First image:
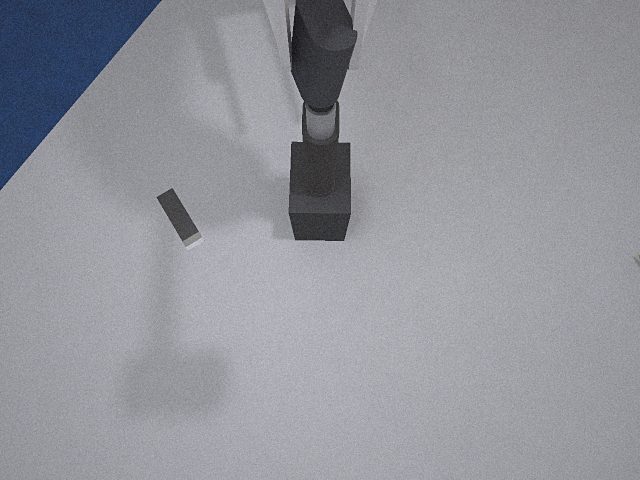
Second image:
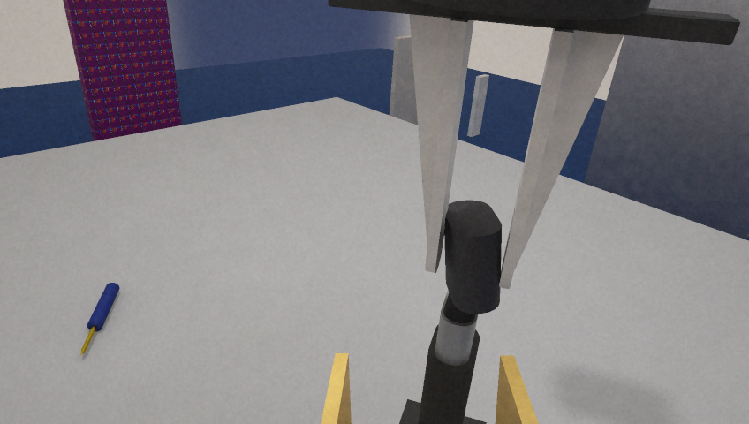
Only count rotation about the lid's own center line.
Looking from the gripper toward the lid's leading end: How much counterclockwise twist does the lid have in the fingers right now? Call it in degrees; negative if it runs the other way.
21

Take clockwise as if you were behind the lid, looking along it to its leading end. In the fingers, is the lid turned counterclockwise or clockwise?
Counterclockwise

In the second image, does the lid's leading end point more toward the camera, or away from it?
Away
